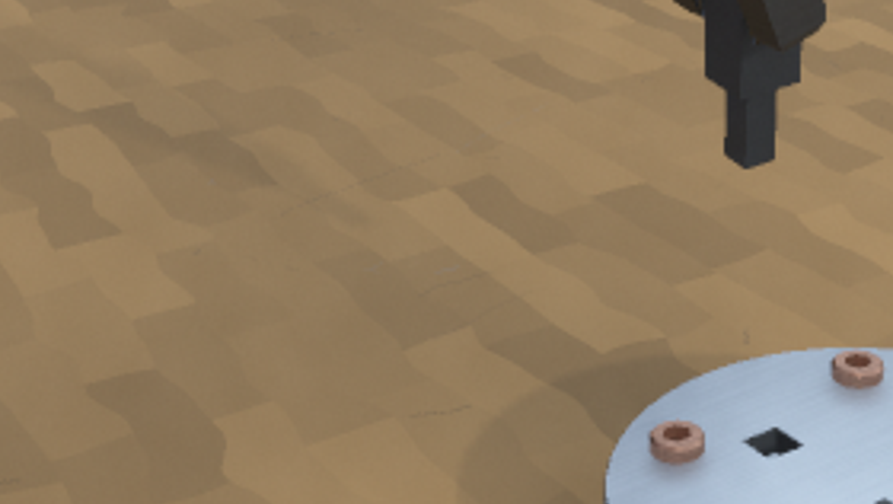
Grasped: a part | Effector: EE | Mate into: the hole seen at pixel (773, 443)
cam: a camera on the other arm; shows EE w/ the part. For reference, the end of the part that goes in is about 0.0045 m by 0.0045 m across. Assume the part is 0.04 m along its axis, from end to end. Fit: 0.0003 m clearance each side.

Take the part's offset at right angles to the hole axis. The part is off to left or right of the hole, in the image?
Left
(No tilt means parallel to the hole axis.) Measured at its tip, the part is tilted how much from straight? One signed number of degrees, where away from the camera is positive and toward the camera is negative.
+6°
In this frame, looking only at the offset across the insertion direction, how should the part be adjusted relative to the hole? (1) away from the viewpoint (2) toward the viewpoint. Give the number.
2
